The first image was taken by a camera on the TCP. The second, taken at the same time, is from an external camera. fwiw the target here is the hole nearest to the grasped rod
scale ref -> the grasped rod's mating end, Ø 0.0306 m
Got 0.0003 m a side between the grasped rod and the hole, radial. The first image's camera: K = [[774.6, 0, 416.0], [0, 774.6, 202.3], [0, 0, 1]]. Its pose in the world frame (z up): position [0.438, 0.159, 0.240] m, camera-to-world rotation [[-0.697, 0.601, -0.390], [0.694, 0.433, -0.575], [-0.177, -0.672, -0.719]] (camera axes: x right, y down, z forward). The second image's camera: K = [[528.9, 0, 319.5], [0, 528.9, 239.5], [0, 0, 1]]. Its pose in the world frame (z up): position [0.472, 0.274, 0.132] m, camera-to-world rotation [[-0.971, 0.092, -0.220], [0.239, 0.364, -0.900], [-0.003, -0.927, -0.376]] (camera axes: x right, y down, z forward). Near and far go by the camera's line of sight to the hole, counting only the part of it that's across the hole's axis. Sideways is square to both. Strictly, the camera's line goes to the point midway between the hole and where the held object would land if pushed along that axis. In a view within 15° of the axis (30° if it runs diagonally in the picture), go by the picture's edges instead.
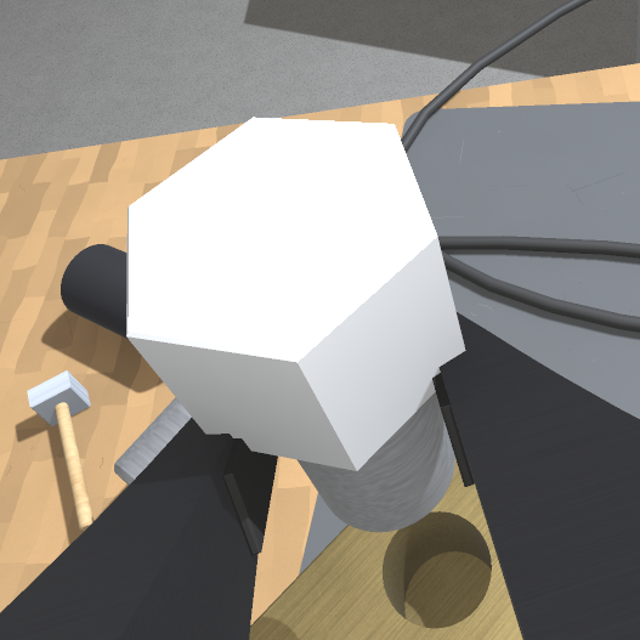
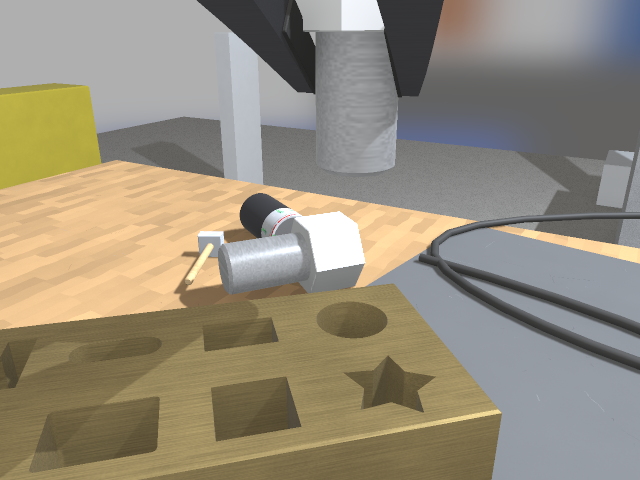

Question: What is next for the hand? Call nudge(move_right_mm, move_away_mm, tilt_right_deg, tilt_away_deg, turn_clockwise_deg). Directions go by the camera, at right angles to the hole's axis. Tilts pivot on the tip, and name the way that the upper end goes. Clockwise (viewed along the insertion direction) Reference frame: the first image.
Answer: nudge(0.0, 0.0, 0, 0, 0)
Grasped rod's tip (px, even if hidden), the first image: (387, 464)
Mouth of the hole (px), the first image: (436, 567)
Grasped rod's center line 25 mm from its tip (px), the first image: (361, 409)
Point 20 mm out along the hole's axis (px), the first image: (424, 541)
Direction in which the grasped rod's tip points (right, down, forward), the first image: [0.18, 0.67, 0.72]
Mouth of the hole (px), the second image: (351, 318)
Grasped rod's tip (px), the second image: (355, 167)
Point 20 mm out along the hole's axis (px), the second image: (352, 277)
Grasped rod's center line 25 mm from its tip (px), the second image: (356, 102)
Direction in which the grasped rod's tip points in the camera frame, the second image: [0.00, 0.93, 0.38]
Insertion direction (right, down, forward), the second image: [0.00, 0.93, 0.38]
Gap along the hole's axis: 67.8 mm
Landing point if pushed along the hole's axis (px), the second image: (351, 318)
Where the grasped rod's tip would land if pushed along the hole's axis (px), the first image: (436, 567)
